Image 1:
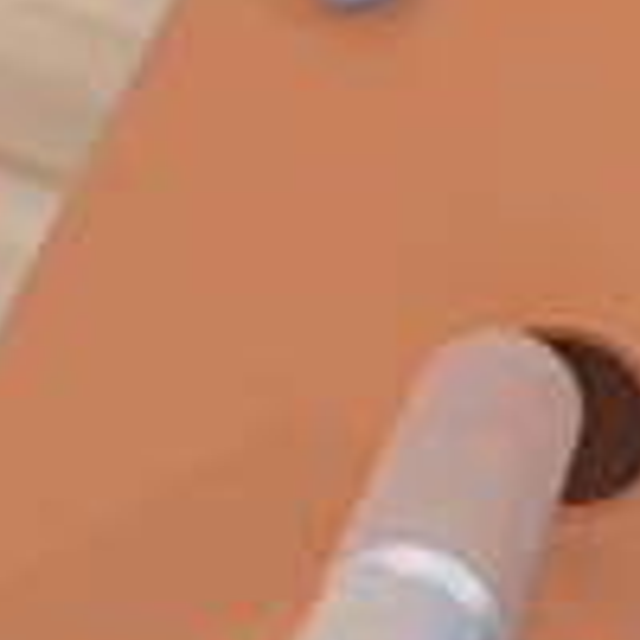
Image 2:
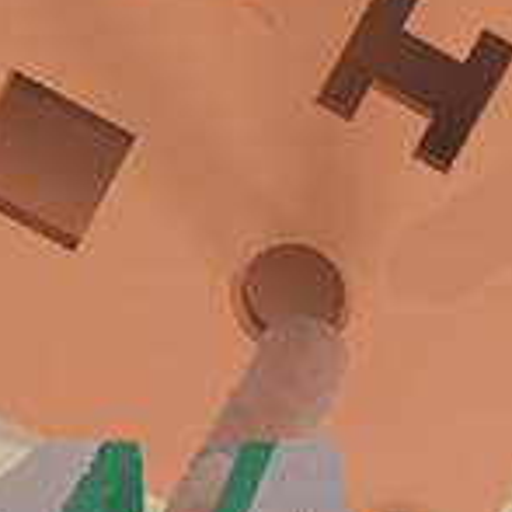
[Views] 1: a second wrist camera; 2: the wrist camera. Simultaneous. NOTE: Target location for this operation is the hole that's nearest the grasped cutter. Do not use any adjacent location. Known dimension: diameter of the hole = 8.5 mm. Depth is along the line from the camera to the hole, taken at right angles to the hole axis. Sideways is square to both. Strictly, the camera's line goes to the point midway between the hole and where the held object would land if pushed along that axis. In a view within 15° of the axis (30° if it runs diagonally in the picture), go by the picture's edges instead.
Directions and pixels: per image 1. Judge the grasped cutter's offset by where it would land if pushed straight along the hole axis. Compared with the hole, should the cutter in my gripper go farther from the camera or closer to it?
It should go farther from the camera.
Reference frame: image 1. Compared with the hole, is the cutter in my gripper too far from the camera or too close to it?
It's too close to the camera.
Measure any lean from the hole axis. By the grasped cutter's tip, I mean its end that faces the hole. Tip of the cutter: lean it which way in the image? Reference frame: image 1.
Right
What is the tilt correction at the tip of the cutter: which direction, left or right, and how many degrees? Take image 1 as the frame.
Right, 2°
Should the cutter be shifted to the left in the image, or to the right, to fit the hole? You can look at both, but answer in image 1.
It should be shifted to the right.
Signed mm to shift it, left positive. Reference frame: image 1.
-3 mm
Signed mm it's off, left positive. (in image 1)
3 mm
